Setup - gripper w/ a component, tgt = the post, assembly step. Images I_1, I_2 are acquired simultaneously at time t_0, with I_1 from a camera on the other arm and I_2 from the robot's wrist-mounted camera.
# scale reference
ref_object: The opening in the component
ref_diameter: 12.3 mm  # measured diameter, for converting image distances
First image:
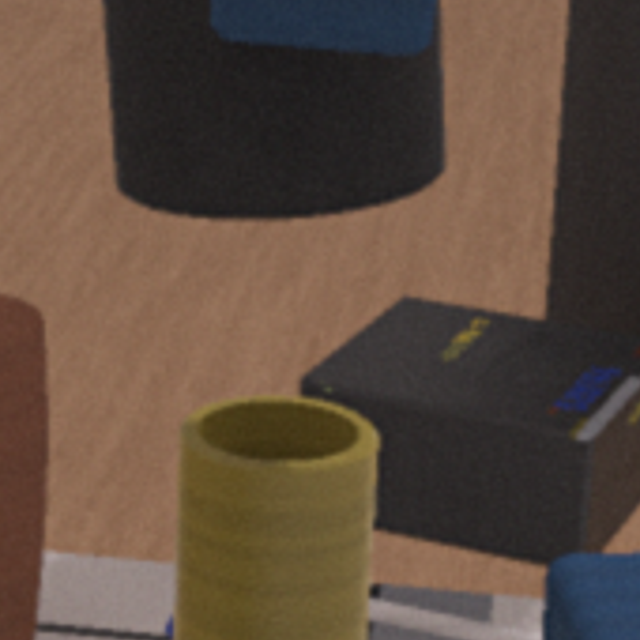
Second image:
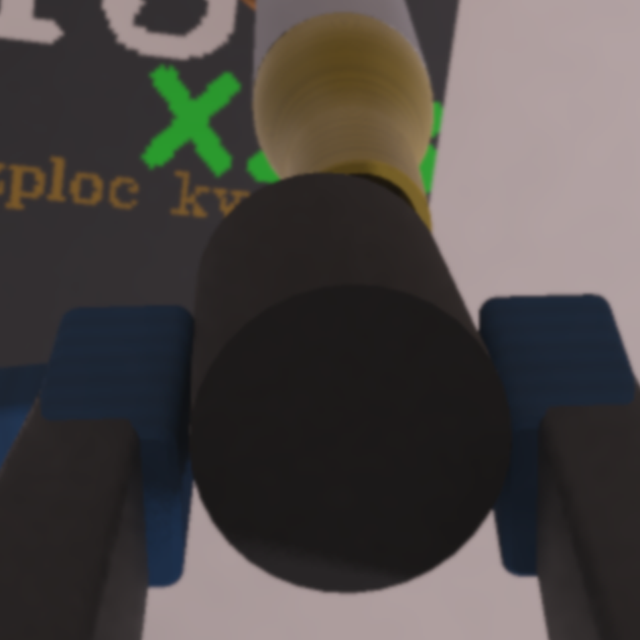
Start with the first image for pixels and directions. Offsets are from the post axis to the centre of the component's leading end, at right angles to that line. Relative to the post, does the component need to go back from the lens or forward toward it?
Back from the lens, 3.2 mm.
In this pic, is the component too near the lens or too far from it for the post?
Too near
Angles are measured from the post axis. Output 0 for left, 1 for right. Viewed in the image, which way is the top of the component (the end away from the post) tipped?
0
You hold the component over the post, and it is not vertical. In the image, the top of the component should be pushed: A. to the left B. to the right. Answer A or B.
B
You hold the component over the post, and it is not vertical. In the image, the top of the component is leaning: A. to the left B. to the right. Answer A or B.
A
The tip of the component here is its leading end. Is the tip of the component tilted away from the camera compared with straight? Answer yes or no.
no
